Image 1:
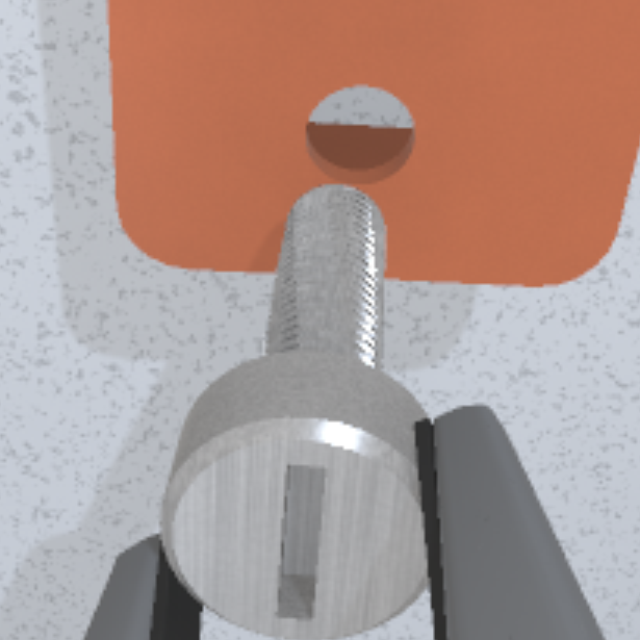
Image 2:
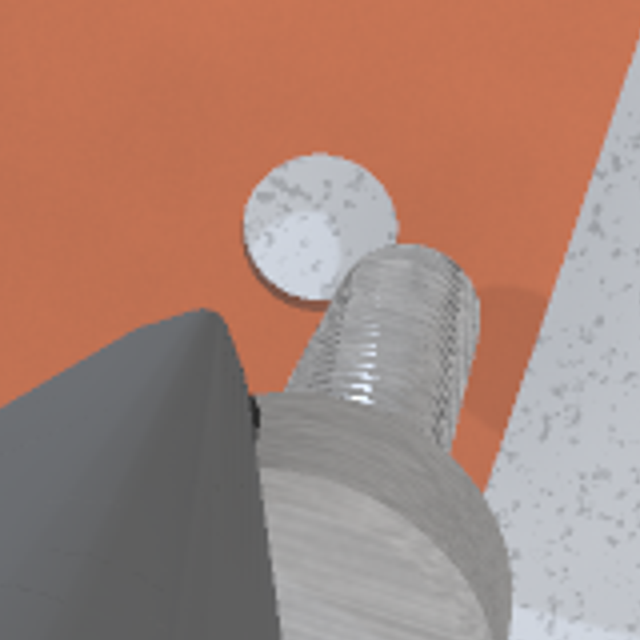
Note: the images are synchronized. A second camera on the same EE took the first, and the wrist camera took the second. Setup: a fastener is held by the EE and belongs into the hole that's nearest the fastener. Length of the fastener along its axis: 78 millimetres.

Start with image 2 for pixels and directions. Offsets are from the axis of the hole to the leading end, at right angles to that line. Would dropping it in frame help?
No

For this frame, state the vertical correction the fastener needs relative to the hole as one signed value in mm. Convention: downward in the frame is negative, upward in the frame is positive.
+5.9 mm

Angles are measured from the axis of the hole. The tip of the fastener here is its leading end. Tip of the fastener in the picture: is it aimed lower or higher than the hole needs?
higher

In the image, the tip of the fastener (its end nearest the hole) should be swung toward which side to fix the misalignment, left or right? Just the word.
left

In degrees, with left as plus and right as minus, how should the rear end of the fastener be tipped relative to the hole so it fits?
-8°

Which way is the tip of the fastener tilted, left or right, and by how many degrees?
Right, 8 degrees

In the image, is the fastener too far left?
No

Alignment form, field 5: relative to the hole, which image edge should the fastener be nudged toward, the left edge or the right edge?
Left edge

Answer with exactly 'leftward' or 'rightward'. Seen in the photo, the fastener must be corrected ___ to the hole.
leftward
